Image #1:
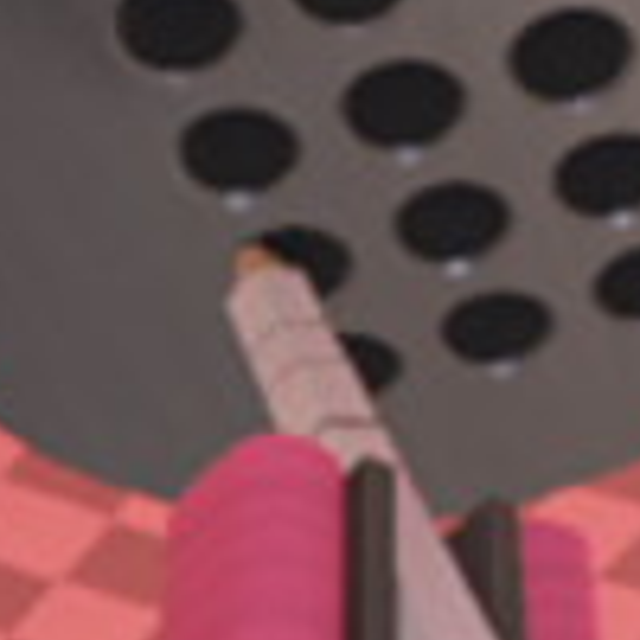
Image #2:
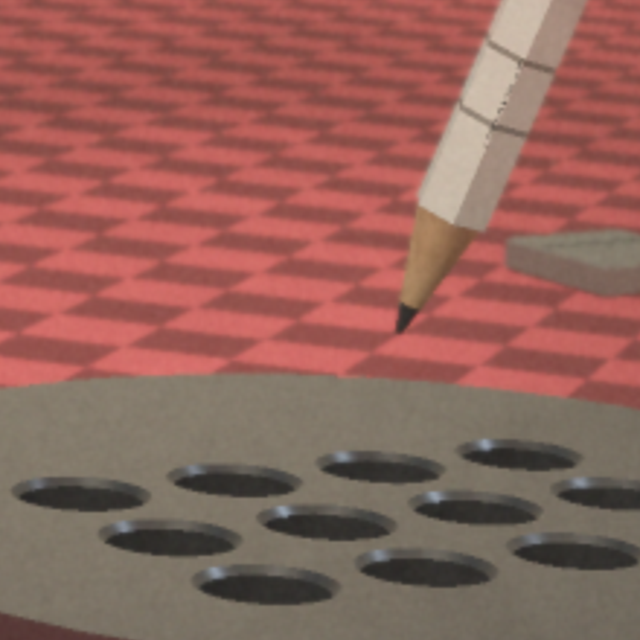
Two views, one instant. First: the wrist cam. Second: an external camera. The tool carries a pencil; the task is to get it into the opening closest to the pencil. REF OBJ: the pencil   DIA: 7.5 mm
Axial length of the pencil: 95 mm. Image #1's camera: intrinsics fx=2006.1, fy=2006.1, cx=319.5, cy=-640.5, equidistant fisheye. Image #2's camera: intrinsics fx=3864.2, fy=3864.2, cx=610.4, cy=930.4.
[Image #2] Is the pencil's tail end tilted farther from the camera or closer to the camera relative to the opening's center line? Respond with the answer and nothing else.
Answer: closer

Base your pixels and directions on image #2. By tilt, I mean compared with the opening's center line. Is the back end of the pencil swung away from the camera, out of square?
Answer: No

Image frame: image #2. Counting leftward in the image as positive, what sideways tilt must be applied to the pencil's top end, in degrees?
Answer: 20°

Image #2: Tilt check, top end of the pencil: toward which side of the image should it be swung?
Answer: Left

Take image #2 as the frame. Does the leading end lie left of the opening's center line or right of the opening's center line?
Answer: right

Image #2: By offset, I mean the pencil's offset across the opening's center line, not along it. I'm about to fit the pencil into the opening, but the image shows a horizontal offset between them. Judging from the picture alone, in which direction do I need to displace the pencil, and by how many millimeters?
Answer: Left, 0.9 mm.

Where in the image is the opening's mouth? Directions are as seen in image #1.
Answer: (237, 157)

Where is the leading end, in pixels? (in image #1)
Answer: (244, 243)

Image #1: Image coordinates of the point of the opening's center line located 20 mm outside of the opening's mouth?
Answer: (241, 307)

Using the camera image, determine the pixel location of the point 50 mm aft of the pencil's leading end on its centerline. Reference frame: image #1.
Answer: (387, 549)

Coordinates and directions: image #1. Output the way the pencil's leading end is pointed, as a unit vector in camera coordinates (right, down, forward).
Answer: [-0.22, 0.00, 0.98]

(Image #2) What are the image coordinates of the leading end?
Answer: (398, 333)

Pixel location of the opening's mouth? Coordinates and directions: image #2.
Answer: (380, 467)

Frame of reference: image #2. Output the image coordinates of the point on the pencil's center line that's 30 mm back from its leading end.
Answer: (528, 36)

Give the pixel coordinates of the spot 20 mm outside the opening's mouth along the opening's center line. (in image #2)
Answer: (393, 254)

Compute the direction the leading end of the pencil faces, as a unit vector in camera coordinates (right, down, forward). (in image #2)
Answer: [-0.41, 0.83, 0.38]

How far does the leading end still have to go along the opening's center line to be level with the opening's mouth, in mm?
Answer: 12.8 mm

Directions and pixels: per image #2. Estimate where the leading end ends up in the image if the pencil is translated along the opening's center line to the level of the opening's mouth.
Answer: (390, 468)

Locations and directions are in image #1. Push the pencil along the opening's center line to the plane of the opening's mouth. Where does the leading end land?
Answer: (241, 150)
